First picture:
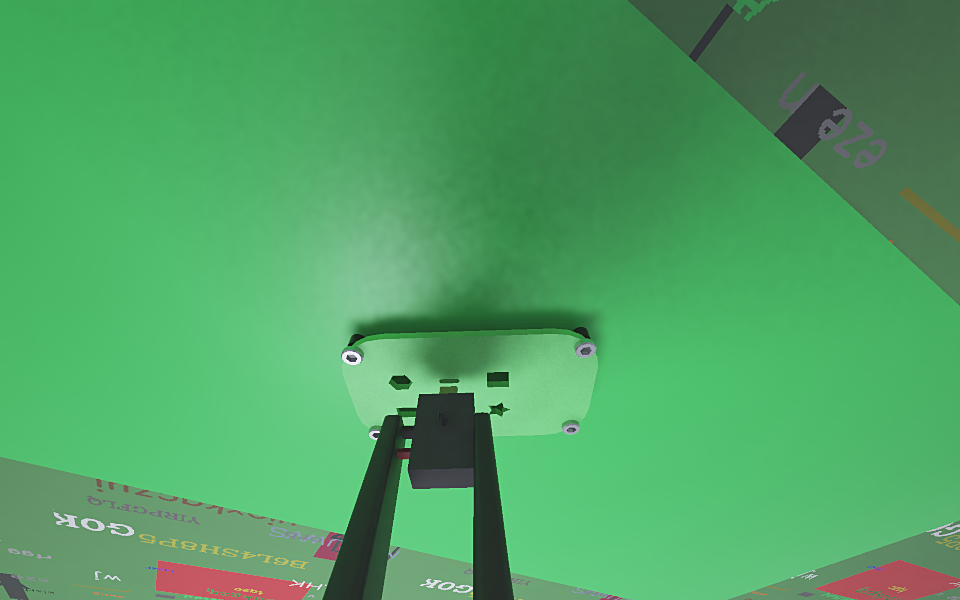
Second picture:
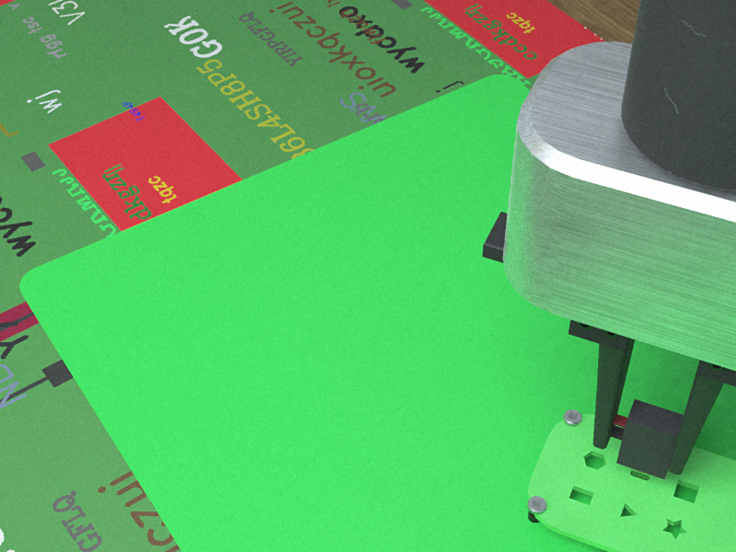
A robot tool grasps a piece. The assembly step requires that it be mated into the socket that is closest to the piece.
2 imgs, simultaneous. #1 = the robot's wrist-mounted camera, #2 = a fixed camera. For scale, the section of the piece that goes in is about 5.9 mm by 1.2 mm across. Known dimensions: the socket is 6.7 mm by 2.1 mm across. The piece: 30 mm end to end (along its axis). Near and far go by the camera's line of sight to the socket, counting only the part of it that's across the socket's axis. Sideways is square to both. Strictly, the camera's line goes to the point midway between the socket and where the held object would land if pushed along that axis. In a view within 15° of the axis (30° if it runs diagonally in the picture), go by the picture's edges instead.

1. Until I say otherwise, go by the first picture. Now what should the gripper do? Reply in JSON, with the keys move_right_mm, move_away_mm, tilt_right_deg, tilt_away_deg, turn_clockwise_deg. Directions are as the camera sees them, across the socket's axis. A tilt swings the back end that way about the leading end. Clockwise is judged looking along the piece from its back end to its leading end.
{"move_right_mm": 0.0, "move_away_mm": 0.0, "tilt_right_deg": 0, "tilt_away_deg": 0, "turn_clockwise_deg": 0}
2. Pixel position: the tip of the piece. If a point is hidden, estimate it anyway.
[448, 387]
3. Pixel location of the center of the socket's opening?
[449, 381]
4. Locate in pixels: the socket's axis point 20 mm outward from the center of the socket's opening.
[445, 435]
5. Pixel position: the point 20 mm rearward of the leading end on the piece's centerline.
[444, 443]
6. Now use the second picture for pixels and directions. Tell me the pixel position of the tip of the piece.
[641, 471]
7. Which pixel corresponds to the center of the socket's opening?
[640, 475]
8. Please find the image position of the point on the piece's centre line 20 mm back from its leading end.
[650, 436]
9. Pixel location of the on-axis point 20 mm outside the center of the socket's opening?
[649, 441]
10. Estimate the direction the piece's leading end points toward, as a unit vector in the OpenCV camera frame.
[0.01, 0.68, 0.73]
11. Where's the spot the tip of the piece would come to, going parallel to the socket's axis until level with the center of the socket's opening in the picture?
[640, 475]
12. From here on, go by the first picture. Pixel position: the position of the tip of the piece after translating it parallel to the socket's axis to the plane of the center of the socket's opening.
[449, 381]
